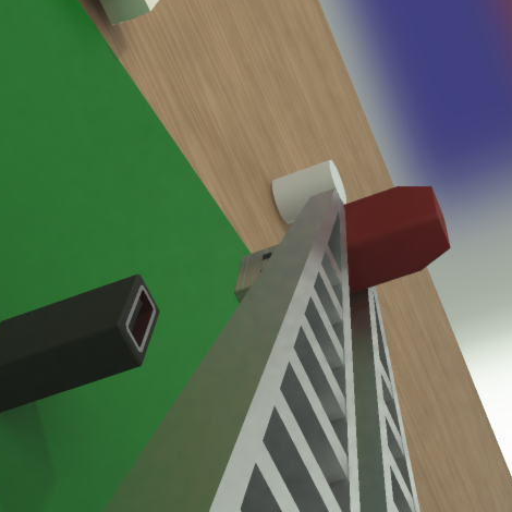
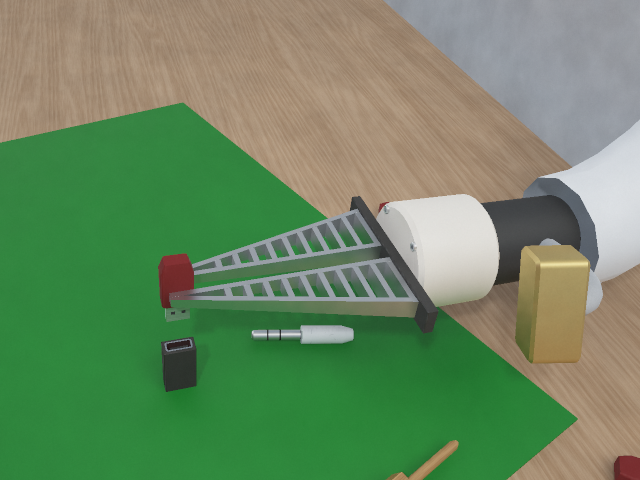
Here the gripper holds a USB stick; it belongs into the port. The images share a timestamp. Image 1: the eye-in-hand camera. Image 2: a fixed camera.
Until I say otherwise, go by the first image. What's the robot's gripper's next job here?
It's lined up and straight, so guide it straight in.
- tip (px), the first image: x=242, y=283
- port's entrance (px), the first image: x=141, y=317
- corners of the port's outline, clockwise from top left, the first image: x=142, y=288, x=153, y=308, x=139, y=348, x=127, y=327
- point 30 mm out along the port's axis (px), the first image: x=290, y=267
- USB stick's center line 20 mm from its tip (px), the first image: x=344, y=248
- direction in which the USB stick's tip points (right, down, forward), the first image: [-0.93, 0.34, 0.13]
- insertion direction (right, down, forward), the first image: [-0.93, 0.34, 0.13]
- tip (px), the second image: x=177, y=317
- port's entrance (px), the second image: x=178, y=345
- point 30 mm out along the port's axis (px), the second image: x=177, y=303
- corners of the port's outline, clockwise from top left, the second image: x=166, y=343, x=189, y=339, x=191, y=346, x=167, y=350
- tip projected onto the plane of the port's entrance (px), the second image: x=178, y=345
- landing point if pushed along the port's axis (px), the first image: x=141, y=317
